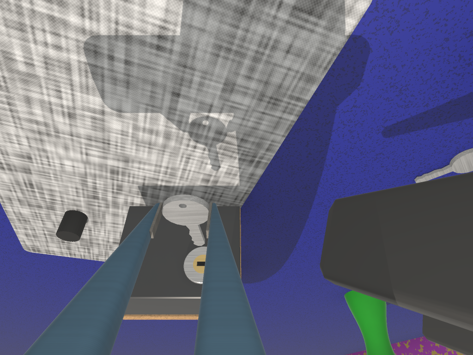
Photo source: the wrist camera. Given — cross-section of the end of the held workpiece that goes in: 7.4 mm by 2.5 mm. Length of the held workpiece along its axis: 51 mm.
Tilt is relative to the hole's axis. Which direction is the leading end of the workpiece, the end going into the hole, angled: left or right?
right
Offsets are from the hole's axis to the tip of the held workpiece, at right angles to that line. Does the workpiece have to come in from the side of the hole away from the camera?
Yes
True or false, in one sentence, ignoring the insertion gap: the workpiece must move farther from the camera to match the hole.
False, it must not move farther from the camera.
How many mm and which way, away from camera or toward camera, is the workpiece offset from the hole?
3 mm away from the camera.
